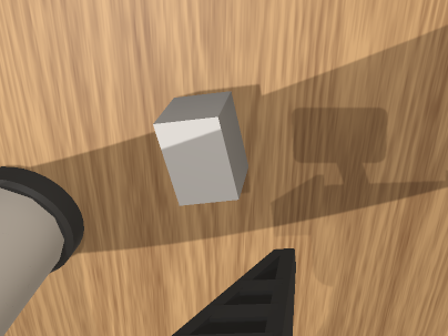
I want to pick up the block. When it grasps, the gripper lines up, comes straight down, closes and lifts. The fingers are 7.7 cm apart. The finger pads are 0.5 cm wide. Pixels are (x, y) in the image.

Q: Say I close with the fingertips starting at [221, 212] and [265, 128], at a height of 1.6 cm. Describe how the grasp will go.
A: It slips out as the fingers close.
